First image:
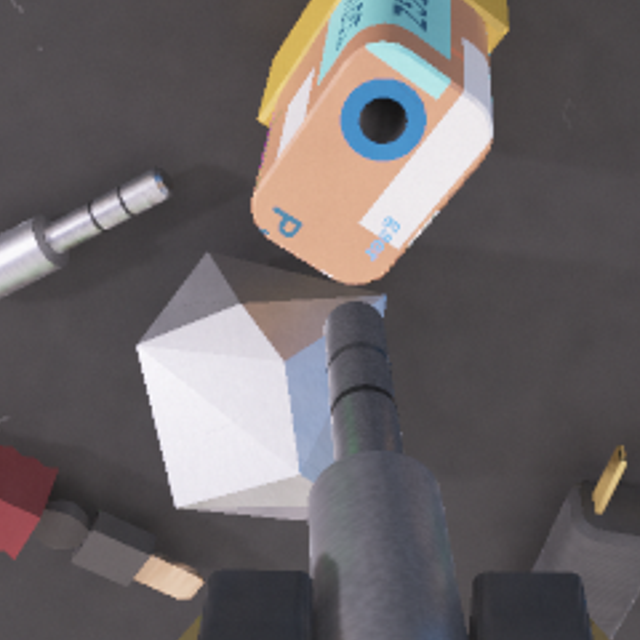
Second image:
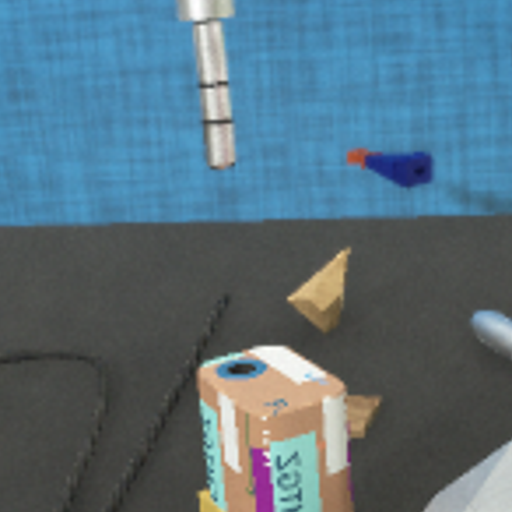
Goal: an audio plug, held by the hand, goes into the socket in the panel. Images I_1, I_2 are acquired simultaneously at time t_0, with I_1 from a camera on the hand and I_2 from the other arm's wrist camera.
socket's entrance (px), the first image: [383, 120]
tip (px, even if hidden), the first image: [353, 323]
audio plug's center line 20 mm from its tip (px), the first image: [366, 434]
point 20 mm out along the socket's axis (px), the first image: [376, 196]
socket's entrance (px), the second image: [241, 369]
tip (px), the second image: [222, 167]
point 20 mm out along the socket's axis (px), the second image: [233, 283]
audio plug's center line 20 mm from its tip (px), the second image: [211, 69]
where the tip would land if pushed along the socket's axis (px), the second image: [240, 371]
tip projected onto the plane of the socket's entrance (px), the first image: [374, 123]
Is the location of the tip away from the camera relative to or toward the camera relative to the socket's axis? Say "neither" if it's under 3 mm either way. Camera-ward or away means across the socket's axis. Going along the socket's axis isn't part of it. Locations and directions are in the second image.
neither
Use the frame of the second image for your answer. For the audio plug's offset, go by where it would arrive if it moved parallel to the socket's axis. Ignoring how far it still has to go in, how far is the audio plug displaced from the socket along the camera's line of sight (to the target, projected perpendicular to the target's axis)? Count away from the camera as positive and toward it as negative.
-1.3 mm
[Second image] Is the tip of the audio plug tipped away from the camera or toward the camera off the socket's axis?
toward
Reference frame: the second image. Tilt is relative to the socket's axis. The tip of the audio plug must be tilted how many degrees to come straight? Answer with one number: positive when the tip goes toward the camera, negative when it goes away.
-8°
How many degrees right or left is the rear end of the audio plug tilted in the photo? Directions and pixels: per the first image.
6° right.
